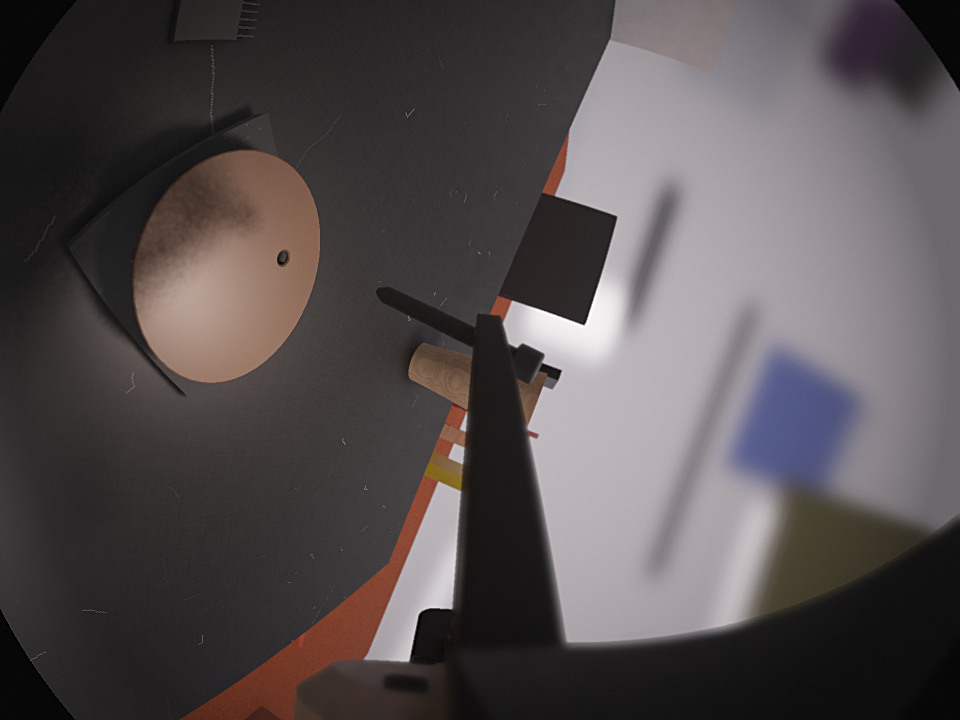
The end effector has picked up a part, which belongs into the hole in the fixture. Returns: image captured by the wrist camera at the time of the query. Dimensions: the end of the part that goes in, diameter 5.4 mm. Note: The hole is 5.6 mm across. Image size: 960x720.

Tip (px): x=377, y=290
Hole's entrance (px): x=283, y=258
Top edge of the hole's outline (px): x=285, y=251
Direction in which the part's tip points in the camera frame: [-0.88, -0.44, 0.19]
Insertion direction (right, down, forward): [-0.92, -0.34, 0.18]
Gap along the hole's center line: 45.4 mm
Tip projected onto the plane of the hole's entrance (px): x=283, y=260
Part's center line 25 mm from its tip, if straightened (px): x=451, y=315
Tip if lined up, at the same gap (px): x=378, y=287
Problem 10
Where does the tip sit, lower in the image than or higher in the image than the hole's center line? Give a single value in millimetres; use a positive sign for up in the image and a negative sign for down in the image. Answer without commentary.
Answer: -0.9
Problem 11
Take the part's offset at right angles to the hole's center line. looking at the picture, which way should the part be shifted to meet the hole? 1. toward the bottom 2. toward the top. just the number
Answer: 2
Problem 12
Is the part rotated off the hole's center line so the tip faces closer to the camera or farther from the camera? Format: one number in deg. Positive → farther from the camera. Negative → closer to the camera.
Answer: 1
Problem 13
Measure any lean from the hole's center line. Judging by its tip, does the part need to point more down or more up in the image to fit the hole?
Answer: down
